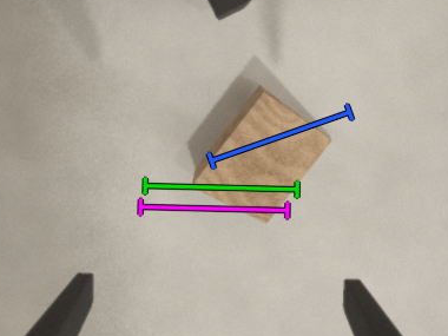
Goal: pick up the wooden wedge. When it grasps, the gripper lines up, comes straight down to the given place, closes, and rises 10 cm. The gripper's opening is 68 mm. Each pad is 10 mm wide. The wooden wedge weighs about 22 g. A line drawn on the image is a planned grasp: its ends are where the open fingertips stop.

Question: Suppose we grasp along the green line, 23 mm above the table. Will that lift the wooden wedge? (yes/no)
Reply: no
